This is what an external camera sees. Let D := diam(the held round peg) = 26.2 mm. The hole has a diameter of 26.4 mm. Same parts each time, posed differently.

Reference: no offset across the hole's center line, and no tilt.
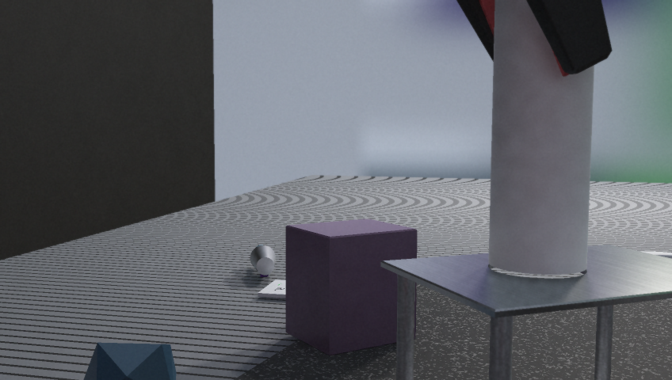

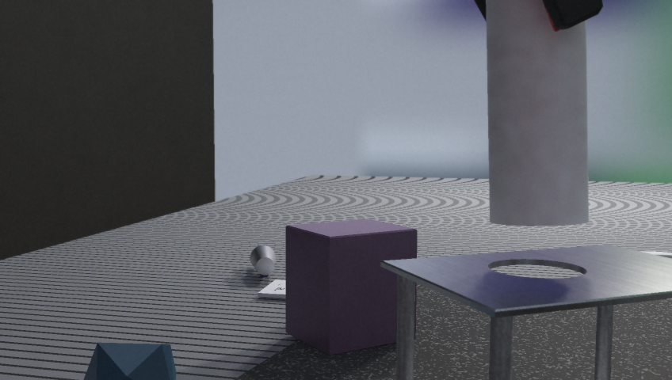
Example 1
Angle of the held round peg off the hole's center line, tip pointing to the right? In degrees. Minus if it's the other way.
3
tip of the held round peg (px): (538, 221)
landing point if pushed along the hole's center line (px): (536, 268)

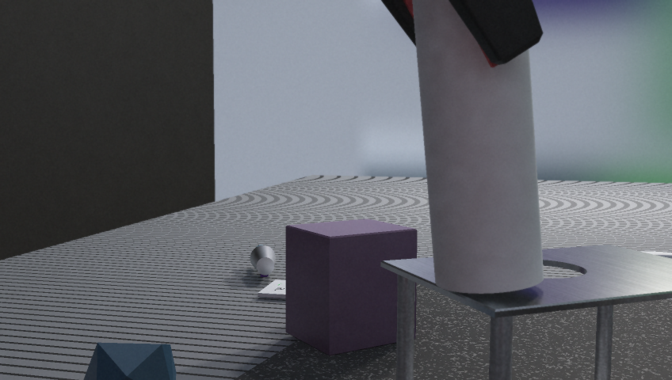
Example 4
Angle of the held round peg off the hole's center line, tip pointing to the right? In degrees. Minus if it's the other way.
5
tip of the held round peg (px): (488, 279)
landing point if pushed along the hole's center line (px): (488, 286)

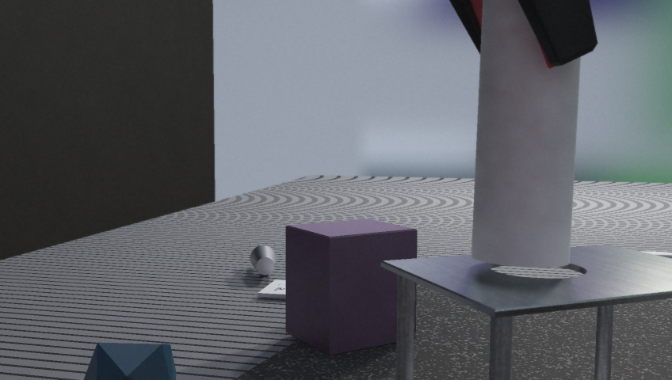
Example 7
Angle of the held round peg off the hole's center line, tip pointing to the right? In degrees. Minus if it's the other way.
-1
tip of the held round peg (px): (519, 259)
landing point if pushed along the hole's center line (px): (519, 268)
